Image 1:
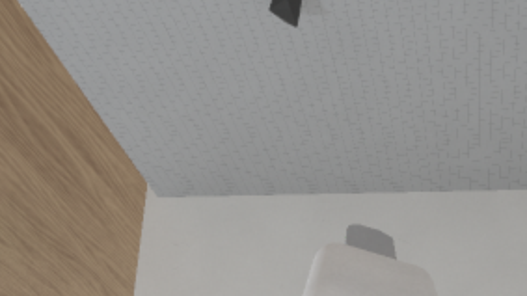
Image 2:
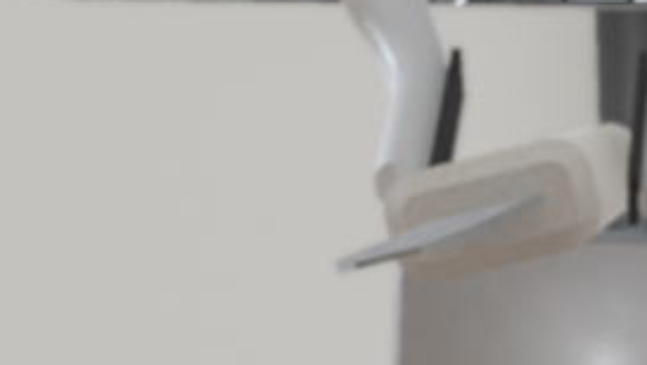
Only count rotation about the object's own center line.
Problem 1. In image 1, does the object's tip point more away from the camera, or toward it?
away
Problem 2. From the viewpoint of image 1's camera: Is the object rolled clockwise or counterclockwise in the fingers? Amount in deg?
clockwise, 15.3°
